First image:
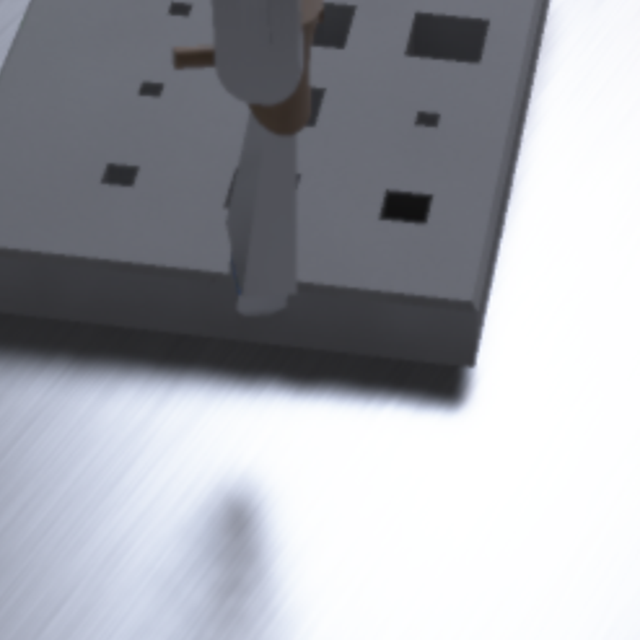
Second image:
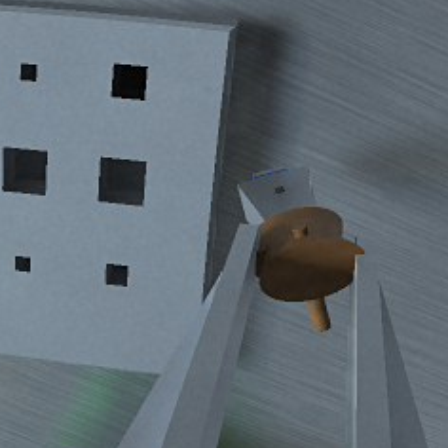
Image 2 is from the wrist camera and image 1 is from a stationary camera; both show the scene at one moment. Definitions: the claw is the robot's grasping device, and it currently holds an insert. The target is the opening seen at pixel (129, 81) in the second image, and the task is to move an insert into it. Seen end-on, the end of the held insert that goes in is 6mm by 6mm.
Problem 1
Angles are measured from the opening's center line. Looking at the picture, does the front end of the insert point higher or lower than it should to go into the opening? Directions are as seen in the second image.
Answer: lower
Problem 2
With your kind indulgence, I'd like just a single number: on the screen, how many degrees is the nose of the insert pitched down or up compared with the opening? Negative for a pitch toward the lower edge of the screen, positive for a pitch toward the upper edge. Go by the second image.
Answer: -5°
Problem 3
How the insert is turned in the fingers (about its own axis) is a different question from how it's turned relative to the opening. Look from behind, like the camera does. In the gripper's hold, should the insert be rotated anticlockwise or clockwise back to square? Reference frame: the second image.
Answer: It should be rotated clockwise by 20 degrees.
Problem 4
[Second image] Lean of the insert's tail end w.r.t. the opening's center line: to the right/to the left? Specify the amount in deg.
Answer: Right, 7 degrees
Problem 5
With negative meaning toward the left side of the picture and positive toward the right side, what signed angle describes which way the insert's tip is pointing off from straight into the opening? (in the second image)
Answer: -7°
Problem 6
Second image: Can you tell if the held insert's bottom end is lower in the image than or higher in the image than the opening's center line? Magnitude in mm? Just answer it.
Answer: Lower, 18.1 mm
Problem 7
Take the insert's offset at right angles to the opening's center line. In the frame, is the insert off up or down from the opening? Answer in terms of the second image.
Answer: down
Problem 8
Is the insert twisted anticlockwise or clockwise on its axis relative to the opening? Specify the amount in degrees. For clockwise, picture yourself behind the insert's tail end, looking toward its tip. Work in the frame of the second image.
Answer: Anticlockwise, 21 degrees
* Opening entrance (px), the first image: x=406, y=207
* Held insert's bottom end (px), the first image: x=255, y=306
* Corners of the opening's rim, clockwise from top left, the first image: x=386, y=189, x=433, y=194, x=426, y=224, x=378, y=219
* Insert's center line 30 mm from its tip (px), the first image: x=273, y=131
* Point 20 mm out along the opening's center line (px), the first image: x=409, y=82
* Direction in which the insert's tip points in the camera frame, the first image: [-0.11, 0.66, 0.75]
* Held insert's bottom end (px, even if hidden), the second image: x=271, y=182
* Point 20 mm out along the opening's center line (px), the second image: x=107, y=105
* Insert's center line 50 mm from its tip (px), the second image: x=309, y=263
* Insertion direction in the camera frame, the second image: [-0.04, -0.37, 0.93]
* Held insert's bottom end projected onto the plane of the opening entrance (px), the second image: x=272, y=175
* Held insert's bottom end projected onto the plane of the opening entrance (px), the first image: x=256, y=333
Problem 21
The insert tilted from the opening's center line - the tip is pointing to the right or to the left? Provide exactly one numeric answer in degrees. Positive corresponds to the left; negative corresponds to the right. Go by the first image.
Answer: 5
